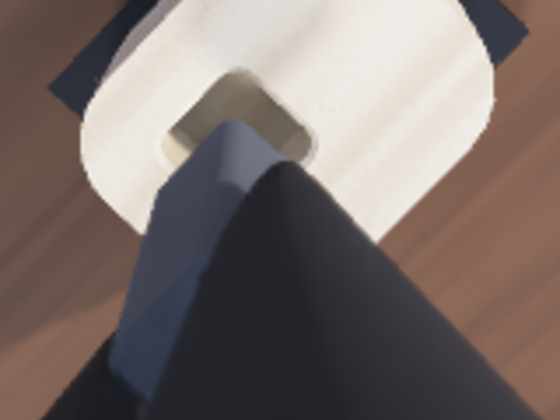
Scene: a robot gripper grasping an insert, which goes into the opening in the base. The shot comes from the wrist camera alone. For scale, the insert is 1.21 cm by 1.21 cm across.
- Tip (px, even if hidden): x=236, y=196
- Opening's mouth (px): x=236, y=146
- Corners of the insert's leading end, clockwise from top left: x=232, y=119, x=315, y=193, x=239, y=272, x=157, y=199
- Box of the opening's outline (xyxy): [152, 63, 320, 227]
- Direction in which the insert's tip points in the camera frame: [0.00, -0.16, 0.99]
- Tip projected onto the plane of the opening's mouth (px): x=241, y=152
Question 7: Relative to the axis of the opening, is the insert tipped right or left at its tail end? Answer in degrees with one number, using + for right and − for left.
0
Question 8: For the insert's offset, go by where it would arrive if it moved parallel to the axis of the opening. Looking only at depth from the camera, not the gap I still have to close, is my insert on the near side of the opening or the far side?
It's on the far side.
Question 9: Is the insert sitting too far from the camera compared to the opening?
Yes
